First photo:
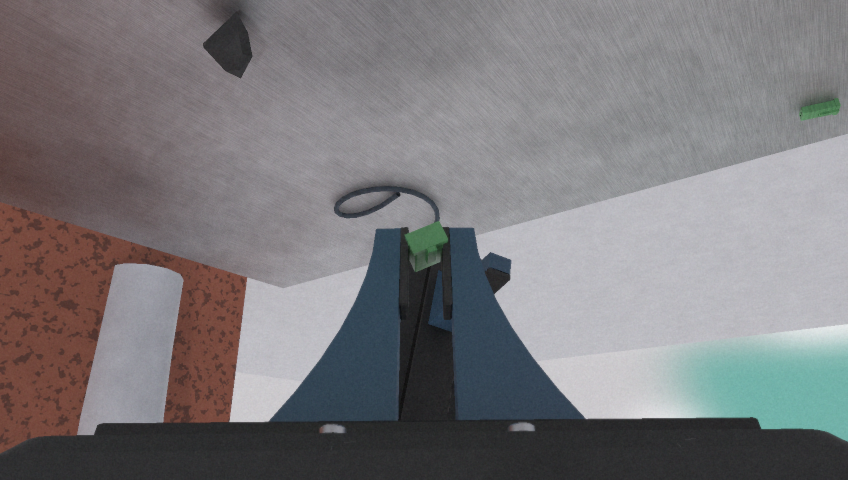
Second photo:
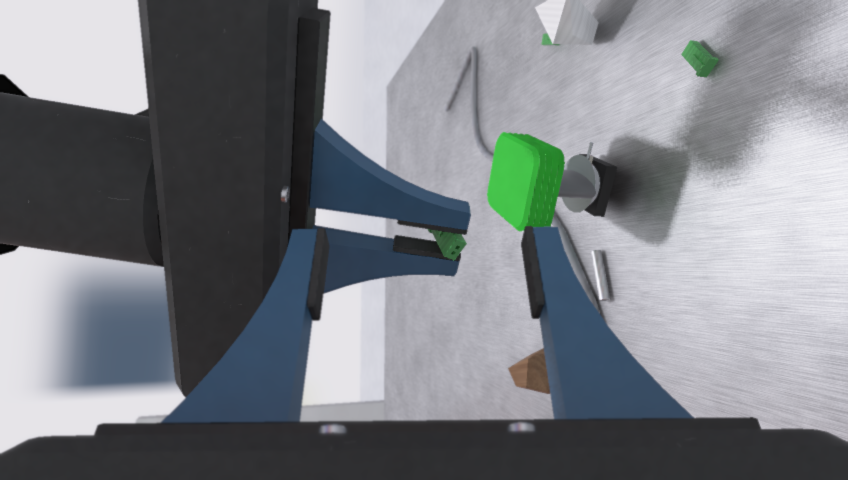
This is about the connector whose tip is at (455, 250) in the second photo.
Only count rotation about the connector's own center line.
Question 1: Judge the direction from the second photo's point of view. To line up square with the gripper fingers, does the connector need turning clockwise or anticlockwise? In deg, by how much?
anticlockwise, 24°
